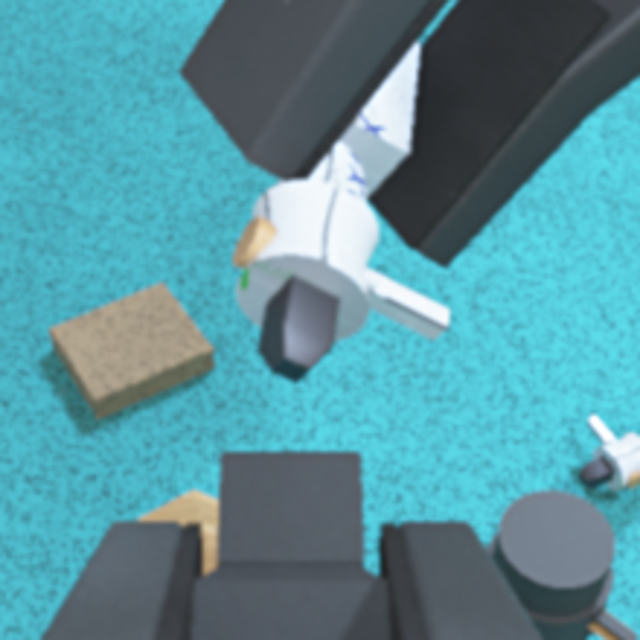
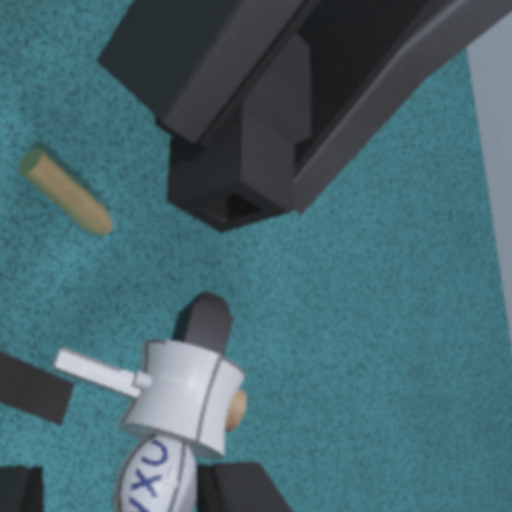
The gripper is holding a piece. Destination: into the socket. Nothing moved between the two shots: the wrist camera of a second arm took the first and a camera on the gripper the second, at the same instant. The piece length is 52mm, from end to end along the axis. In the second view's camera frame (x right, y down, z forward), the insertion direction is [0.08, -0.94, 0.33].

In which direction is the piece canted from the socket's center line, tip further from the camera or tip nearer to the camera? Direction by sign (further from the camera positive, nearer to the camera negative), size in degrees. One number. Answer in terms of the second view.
0
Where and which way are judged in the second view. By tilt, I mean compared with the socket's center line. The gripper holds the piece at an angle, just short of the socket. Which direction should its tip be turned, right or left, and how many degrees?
Left, 13 degrees
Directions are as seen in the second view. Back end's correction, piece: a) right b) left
a
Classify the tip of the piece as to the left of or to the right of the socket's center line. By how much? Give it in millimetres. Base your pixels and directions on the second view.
Left, 2 mm
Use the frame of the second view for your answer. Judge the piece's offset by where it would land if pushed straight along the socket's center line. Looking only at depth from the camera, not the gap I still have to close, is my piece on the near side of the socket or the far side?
It's on the far side.
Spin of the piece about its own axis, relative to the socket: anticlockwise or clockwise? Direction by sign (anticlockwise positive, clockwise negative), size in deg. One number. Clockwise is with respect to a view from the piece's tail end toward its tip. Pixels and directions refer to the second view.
29
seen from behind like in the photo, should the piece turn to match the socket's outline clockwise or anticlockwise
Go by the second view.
clockwise
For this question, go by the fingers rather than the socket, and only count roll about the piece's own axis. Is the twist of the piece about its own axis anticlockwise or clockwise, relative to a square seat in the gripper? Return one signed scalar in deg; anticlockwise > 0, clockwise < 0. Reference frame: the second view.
-18
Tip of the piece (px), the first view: (290, 370)
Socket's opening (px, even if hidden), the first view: (290, 477)
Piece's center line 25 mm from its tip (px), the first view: (321, 187)
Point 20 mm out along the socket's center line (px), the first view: (290, 280)
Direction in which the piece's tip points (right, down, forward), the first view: [-0.13, 0.74, -0.67]
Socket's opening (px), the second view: (229, 208)
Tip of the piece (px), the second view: (211, 297)
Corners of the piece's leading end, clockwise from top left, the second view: (196, 295), (205, 290), (226, 298), (216, 303)
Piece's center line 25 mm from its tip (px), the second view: (155, 489)
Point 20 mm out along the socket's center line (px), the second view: (225, 357)
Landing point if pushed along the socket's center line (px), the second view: (214, 213)
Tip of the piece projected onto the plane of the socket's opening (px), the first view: (290, 488)
